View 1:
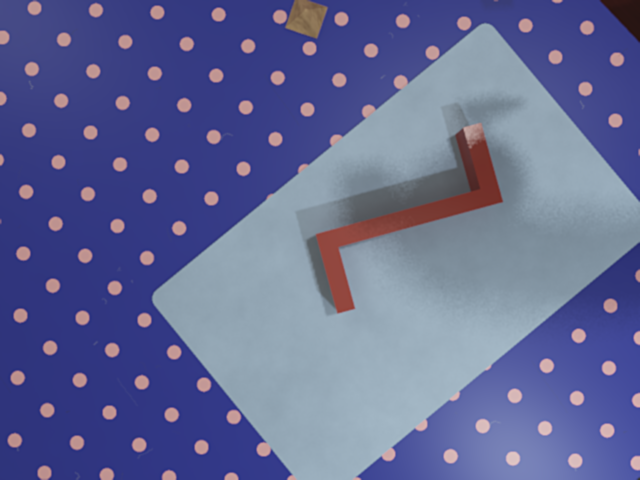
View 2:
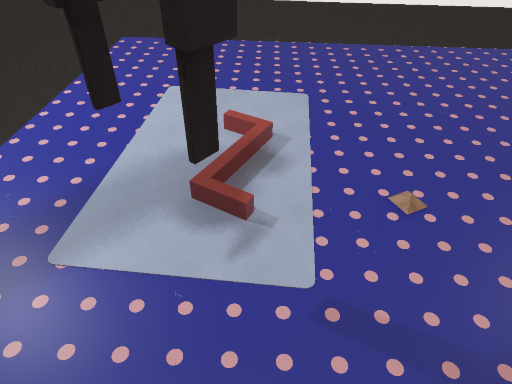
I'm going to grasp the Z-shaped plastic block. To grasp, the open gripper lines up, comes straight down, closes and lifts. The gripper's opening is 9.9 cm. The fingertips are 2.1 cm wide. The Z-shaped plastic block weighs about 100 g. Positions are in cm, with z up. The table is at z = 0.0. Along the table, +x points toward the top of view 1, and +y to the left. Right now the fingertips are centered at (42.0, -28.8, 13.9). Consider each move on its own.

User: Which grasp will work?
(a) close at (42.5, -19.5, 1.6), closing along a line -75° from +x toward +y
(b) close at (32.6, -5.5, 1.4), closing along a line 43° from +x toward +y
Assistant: (a)

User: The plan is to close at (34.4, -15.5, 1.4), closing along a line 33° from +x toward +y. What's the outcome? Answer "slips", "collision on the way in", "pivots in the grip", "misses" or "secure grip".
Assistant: secure grip

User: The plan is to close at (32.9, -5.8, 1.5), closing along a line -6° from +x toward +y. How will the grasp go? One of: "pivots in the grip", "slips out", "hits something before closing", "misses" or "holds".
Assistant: slips out
